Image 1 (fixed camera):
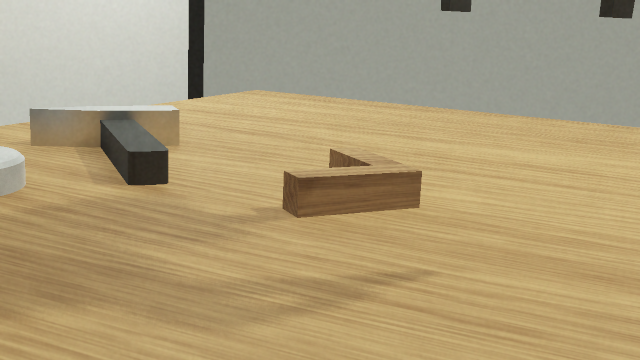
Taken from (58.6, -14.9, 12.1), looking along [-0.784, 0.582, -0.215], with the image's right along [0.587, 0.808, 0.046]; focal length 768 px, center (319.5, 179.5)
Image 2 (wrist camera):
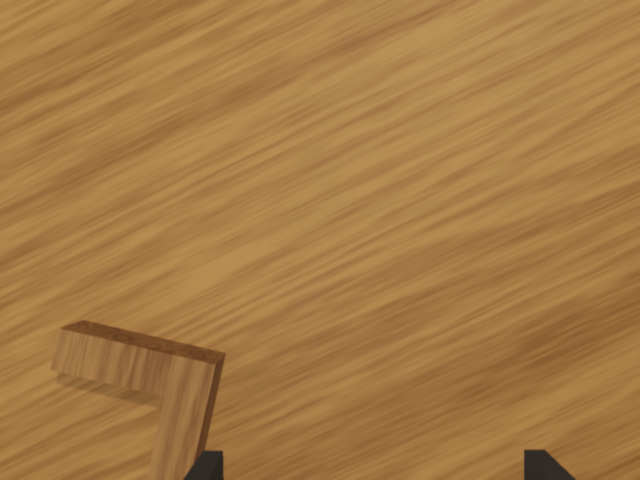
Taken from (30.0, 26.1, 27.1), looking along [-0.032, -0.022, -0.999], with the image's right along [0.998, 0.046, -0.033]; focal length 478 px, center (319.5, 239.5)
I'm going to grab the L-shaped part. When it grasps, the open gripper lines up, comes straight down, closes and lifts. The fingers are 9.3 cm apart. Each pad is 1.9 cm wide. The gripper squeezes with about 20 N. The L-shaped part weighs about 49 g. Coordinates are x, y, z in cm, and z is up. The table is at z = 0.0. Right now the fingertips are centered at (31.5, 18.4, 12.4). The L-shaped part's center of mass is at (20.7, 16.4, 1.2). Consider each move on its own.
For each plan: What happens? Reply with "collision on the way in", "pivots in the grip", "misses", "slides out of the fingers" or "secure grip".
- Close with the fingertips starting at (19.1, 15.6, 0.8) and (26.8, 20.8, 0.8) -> secure grip
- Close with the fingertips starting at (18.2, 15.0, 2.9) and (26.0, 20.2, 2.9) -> misses
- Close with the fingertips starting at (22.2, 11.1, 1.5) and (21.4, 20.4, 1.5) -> collision on the way in
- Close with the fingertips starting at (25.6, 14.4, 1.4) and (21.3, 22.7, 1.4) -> slides out of the fingers
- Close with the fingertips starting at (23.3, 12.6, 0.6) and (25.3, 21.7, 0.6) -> collision on the way in
